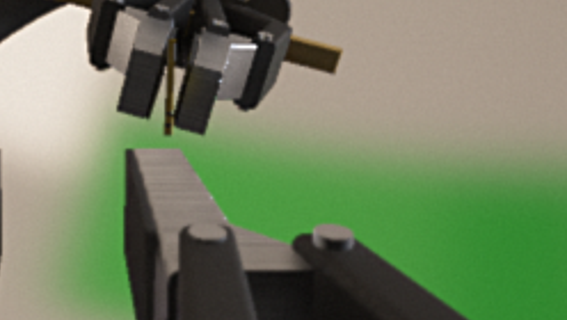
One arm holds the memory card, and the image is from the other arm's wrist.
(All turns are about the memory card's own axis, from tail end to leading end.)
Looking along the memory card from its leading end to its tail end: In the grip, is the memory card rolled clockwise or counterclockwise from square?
counterclockwise
